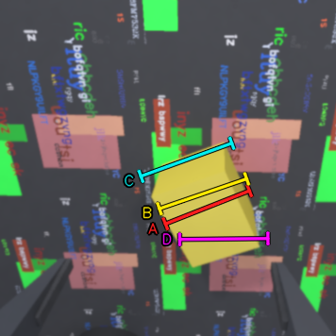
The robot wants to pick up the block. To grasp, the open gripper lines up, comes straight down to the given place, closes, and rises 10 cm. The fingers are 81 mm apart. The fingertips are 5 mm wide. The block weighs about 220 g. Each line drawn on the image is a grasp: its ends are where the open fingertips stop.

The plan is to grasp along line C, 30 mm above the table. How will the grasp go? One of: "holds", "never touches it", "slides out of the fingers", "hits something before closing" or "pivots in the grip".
never touches it
